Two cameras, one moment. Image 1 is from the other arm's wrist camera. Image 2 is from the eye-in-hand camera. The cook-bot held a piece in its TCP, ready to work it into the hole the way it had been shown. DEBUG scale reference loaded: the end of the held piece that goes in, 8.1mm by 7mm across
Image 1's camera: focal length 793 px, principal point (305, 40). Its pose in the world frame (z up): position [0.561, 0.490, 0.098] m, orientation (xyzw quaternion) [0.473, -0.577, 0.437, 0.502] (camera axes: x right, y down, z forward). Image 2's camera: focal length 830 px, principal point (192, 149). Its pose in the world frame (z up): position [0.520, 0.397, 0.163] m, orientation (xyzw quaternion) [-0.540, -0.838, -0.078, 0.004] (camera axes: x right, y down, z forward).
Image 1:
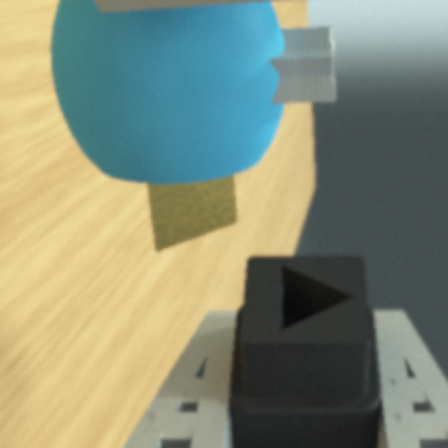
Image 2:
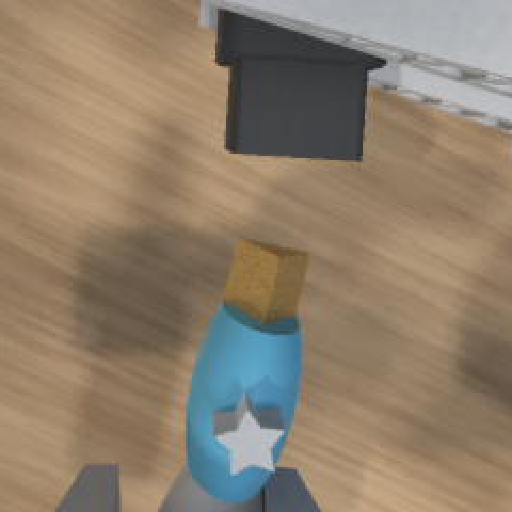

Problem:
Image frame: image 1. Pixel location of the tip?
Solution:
(187, 225)
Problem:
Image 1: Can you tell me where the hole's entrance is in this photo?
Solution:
(305, 296)
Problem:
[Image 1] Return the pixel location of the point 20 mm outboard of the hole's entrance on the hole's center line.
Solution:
(305, 138)
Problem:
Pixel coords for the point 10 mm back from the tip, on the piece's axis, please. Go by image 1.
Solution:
(177, 130)
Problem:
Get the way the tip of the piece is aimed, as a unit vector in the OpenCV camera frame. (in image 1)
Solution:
[0.04, 0.93, 0.37]
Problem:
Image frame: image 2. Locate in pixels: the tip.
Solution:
(276, 249)
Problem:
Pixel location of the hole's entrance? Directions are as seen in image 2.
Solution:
(288, 154)
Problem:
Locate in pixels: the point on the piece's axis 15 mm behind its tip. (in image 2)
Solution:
(244, 384)
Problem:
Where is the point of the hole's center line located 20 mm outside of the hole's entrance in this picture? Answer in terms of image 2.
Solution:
(273, 369)
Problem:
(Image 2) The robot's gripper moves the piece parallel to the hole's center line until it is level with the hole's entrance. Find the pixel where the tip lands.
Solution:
(282, 150)
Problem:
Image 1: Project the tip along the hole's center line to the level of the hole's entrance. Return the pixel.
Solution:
(195, 303)
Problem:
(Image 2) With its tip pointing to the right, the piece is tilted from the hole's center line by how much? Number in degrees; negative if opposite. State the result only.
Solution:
9
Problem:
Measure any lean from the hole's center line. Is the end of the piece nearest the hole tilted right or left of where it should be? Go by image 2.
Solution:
right
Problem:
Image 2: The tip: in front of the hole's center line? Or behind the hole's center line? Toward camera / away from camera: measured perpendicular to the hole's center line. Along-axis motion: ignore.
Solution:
Behind
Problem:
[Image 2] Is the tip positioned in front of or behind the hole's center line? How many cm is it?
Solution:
1.10 cm behind
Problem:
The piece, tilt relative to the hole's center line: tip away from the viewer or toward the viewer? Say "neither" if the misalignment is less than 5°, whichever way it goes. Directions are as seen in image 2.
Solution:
neither
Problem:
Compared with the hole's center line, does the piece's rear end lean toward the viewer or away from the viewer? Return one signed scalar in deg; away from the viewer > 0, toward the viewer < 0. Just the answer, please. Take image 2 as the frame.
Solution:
1
